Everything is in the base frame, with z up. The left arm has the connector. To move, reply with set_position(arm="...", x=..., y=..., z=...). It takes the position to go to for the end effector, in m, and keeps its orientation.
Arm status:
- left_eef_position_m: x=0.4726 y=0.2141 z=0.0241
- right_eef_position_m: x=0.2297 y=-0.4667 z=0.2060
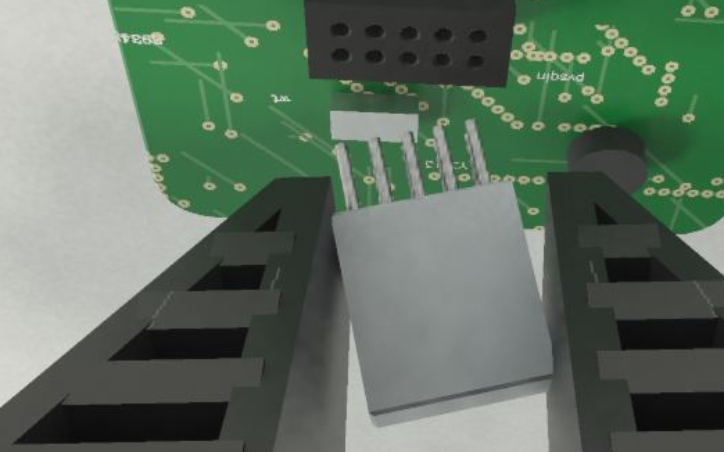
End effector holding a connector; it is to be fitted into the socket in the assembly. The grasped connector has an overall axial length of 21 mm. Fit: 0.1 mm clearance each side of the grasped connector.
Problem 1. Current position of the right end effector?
x=0.2297 y=-0.4667 z=0.2060
